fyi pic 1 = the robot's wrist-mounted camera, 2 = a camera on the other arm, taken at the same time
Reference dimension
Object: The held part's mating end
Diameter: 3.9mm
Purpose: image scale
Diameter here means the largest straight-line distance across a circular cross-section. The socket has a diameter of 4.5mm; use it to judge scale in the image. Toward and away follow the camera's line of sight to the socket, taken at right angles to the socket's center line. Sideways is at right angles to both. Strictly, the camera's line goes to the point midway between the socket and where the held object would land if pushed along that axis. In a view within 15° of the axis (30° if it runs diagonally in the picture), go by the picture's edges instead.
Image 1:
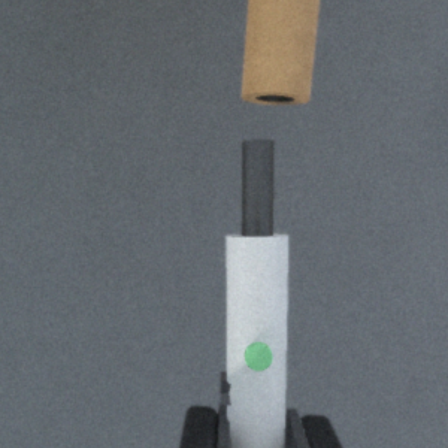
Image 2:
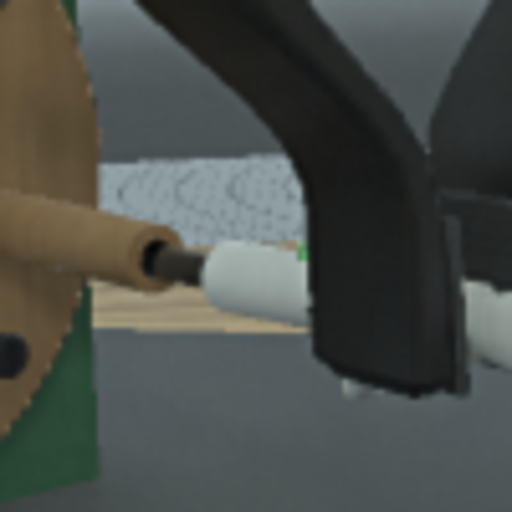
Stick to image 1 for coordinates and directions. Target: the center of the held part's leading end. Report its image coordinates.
(258, 141)

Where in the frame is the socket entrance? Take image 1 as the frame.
(275, 98)

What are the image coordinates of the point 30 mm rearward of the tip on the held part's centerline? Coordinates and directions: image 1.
(256, 377)

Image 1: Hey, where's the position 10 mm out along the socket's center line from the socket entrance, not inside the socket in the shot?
(267, 184)

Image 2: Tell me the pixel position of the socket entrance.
(156, 259)

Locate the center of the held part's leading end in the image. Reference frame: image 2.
(167, 263)

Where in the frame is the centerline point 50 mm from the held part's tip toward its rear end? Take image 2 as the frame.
(478, 323)

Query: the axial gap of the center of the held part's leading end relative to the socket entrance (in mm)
5.0 mm

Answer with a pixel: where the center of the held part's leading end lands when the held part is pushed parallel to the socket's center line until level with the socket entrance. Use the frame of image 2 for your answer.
(144, 258)

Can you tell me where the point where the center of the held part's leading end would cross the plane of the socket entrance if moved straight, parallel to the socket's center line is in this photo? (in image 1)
(261, 97)

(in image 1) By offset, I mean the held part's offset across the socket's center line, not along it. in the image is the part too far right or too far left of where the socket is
too far left

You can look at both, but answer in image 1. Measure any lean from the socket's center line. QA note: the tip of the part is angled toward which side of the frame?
Left

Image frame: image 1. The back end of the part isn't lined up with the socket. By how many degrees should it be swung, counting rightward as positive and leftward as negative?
-5°

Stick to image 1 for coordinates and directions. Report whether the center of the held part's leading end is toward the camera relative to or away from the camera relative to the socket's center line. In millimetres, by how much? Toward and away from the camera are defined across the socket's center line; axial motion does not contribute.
toward, 0.5 mm

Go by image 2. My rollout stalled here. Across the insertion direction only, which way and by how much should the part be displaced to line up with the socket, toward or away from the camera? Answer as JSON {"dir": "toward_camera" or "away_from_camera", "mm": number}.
{"dir": "away_from_camera", "mm": 1.7}
